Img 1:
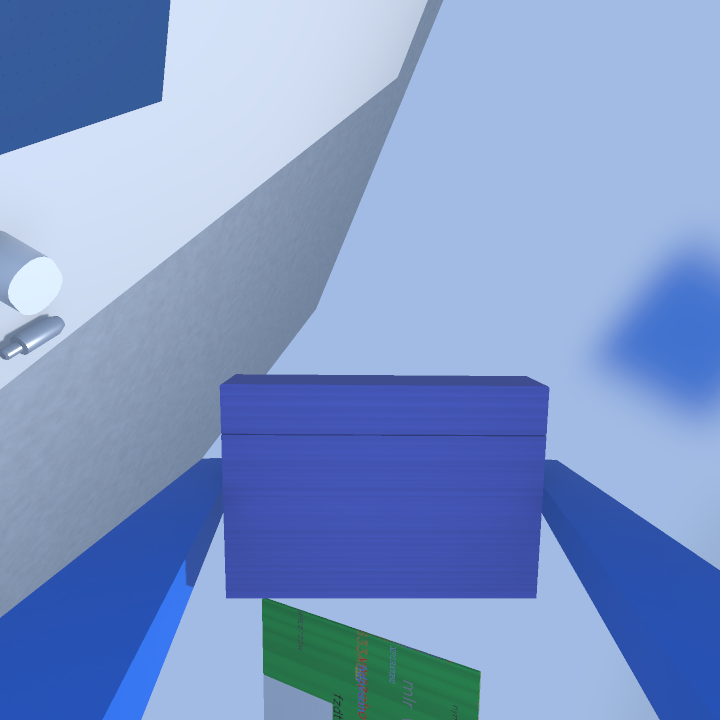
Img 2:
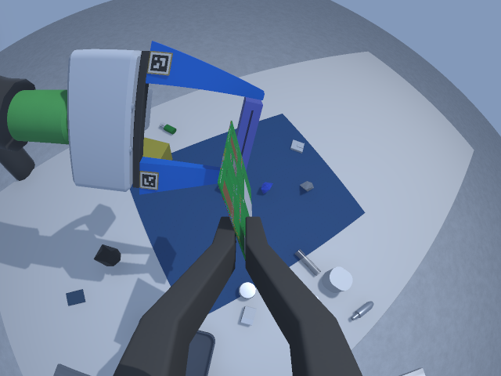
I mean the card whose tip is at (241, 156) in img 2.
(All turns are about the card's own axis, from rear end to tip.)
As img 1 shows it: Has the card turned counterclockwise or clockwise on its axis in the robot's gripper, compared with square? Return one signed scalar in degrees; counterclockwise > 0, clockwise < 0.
-14

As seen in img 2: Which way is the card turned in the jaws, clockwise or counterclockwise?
counterclockwise

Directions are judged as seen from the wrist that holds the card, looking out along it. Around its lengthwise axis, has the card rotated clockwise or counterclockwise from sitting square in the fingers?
counterclockwise

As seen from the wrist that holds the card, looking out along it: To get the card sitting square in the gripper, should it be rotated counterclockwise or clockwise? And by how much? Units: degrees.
clockwise, 14°

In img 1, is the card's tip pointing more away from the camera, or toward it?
toward
